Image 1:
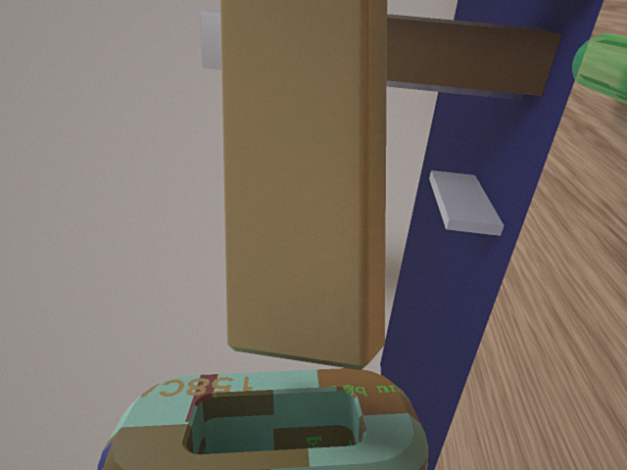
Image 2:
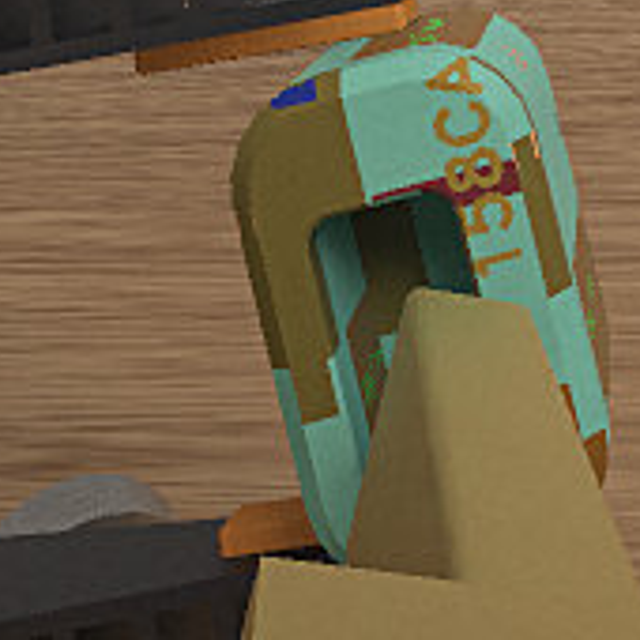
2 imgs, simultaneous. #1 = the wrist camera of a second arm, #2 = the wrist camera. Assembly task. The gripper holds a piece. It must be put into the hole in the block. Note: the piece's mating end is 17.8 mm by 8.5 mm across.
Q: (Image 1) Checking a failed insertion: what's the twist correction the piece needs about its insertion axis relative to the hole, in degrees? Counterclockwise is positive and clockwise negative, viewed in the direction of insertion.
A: 27°

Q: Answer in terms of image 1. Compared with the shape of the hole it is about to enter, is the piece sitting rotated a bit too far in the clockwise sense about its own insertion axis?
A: Yes

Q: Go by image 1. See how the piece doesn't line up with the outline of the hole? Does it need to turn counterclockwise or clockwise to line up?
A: counterclockwise

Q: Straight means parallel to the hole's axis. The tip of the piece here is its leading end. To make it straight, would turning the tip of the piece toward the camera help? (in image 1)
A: No

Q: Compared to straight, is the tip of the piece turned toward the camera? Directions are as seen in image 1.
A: Yes

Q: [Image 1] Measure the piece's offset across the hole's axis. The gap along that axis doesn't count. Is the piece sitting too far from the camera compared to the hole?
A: Yes

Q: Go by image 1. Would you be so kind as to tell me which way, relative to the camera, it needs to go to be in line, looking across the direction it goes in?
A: Toward the camera

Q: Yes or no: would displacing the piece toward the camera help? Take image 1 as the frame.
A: Yes

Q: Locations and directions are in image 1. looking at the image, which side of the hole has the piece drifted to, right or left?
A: right

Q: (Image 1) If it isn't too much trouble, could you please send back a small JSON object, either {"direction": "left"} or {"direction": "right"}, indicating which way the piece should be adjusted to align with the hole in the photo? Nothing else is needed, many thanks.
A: {"direction": "left"}
